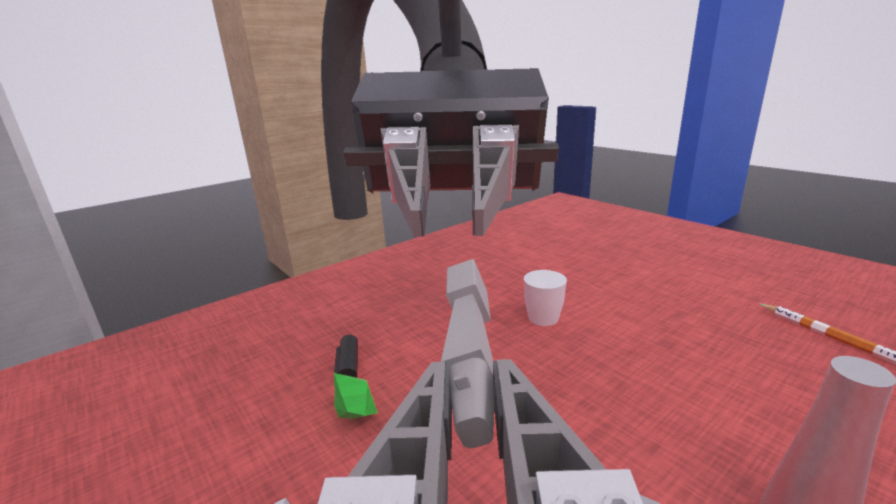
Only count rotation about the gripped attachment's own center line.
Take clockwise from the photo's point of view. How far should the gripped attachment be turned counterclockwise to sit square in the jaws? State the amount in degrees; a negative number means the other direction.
-18.6

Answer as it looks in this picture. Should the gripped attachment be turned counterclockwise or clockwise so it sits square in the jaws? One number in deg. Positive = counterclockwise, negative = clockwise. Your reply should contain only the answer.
-18.6
